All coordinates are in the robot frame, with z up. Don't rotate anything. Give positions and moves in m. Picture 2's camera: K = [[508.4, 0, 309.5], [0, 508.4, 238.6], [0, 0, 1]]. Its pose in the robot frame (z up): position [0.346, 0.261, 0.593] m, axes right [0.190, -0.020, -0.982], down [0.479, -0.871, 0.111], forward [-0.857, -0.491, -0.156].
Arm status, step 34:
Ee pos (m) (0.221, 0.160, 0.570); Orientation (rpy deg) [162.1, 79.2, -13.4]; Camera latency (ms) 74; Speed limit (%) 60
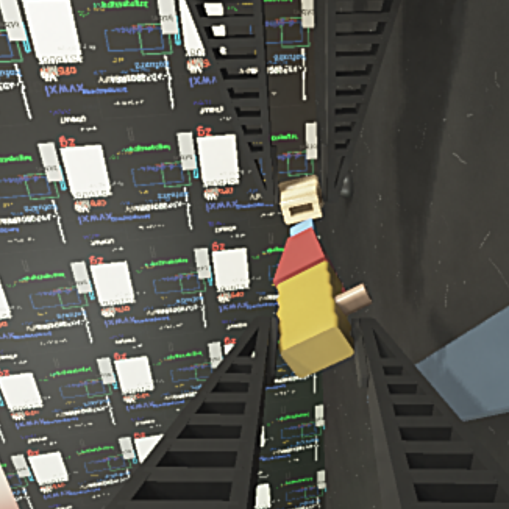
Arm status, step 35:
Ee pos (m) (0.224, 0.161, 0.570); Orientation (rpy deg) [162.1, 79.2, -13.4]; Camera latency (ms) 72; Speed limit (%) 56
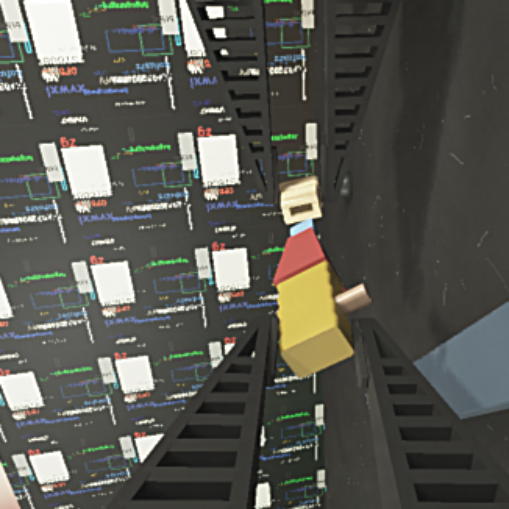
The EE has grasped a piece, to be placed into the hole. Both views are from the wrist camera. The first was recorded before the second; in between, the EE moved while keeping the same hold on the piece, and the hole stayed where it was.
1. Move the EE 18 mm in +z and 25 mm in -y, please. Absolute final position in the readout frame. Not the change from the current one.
(0.224, 0.136, 0.588)

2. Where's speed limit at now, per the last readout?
56%

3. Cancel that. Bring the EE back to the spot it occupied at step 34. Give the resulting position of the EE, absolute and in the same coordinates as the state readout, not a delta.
(0.221, 0.160, 0.570)
